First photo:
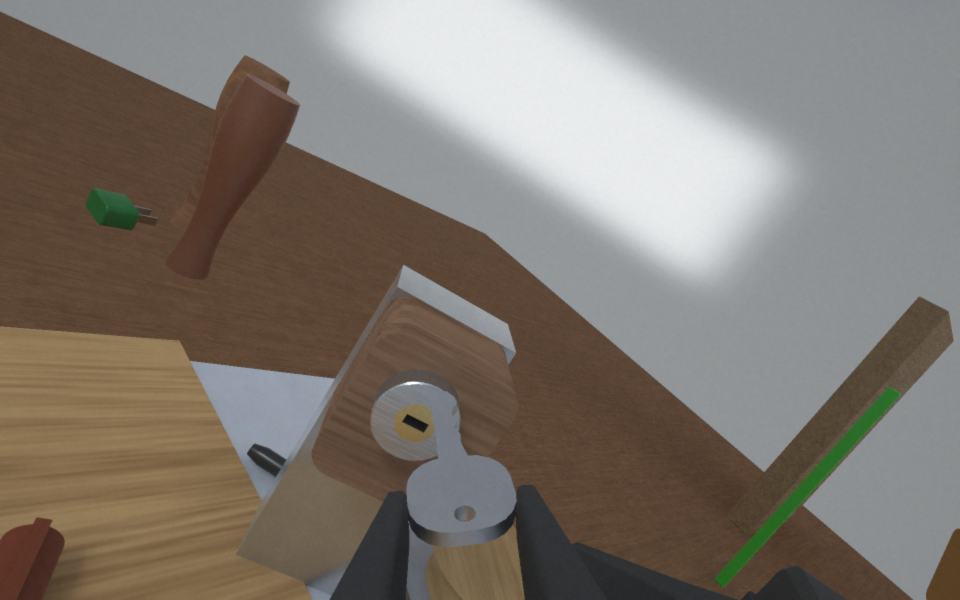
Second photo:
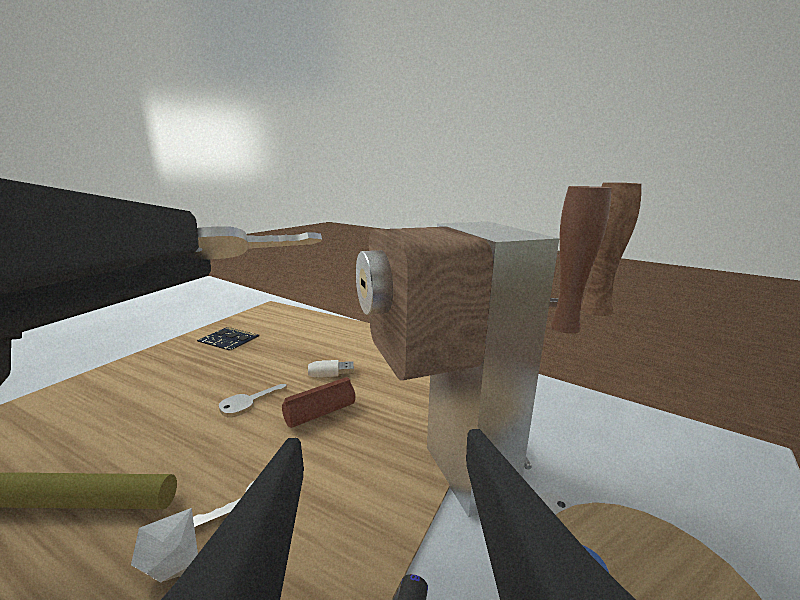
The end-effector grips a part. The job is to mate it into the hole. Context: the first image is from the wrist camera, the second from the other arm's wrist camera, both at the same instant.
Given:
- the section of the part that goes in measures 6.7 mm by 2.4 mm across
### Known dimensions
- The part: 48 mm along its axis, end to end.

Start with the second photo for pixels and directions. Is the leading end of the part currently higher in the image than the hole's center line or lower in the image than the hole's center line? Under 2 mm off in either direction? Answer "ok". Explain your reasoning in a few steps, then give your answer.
Tip at (320, 237), hole at (363, 283)
Gap along the axis ≈ 16.1 mm
Pushed straight in, it lands at (361, 235)
Its miss has a component of 47.7 px toward the top of the picture
Scale that way ≈ 2.45 px/mm
Offset = 47.7 / 2.45 = 19.5 mm
So: Higher

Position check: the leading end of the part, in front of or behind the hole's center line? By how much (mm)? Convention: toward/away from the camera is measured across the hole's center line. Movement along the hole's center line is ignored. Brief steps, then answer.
The second photo: tip at (320, 237), hole at (363, 283)
The first photo: tip at (442, 395), hole at (415, 423)
Let g be the gap along the axis, d the offset away from the second photo's camera, and s the offset downward in the second photo
s ≈ -19.5 mm
In the second photo it looks 14.7 mm out along the axis: 0.97 g + 0.24 d + 0.02 s = 14.7
In the first photo it looks 6.3 mm across the axis (right is positive): -0.98 d - 0.2 s = 6.3
Solving: g = 16.2 mm, d = -2.4 mm
So: In front, 2.4 mm

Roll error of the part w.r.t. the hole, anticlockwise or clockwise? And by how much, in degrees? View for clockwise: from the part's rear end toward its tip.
Anticlockwise, 33 deg

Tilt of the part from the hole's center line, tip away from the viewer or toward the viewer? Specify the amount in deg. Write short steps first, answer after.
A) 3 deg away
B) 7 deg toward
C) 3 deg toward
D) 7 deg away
If it were straight, the part would be seen about 82° from end-on
It's seen about 75° from end-on
Its rear end leans 82 - 75 = 7° toward the viewer, so its tip points away from the viewer
So: D

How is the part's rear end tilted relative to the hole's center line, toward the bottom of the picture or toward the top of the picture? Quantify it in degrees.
Down, 1 deg

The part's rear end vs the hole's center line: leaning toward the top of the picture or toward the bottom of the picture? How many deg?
Down, 1 deg
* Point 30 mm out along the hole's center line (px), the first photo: (409, 489)
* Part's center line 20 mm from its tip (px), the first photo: (451, 442)
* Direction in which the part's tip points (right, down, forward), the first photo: [-0.16, -0.36, 0.92]
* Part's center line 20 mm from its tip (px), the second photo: (267, 240)
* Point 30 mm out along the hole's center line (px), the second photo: (288, 290)
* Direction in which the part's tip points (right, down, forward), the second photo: [0.90, -0.13, 0.43]
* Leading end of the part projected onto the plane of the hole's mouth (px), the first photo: (443, 367)
